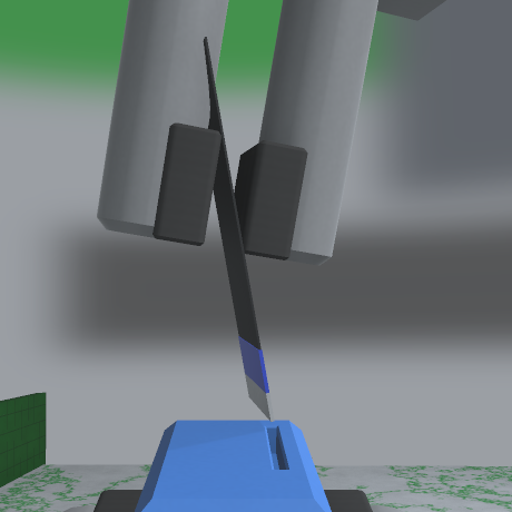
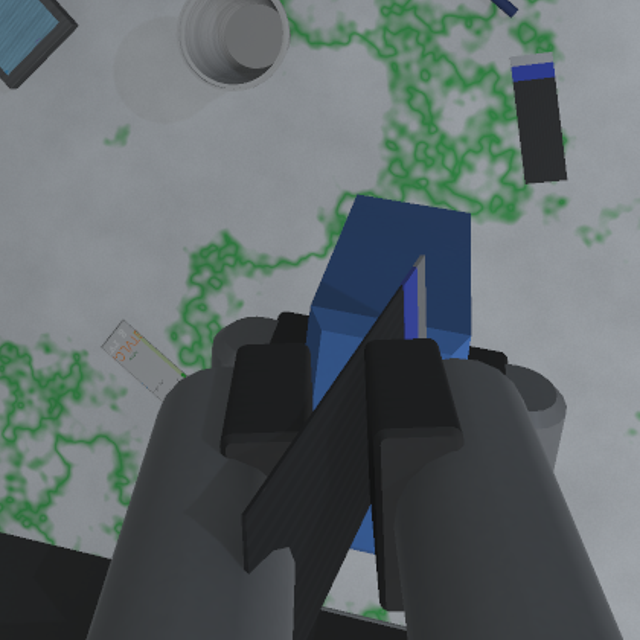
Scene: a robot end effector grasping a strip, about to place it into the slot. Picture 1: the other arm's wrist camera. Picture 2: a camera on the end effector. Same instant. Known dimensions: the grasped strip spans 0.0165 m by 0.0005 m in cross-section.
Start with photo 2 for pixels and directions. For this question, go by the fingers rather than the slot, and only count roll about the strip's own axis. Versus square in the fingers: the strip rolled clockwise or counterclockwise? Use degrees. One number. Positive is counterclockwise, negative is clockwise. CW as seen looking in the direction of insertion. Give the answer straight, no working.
-0.5

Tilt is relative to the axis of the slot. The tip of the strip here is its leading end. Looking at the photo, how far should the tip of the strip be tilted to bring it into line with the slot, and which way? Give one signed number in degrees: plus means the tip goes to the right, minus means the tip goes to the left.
-10.0°

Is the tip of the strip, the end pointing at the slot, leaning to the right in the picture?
Yes

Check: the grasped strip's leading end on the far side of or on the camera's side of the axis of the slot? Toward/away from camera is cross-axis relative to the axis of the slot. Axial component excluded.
Camera's side

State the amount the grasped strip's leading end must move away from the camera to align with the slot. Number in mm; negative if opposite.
+15

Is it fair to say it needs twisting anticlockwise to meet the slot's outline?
No
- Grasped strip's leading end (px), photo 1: [260, 408]
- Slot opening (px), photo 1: [275, 444]
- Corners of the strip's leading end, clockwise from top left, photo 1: [249, 397], [252, 396], [274, 420], [270, 421]
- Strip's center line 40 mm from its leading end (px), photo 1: [213, 137]
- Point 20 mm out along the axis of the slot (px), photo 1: [276, 285]
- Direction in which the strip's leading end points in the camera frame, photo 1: [0.17, 0.98, 0.09]
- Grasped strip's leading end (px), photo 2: [424, 321]
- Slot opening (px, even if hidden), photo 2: [417, 435]
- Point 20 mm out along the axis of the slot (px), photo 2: [405, 544]
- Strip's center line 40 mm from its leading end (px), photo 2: [309, 525]
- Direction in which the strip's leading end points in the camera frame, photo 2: [0.35, -0.15, 0.92]
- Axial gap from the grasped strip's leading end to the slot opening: 1 mm
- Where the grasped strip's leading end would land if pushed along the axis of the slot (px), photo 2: [424, 318]
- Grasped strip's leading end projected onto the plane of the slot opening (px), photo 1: [260, 413]
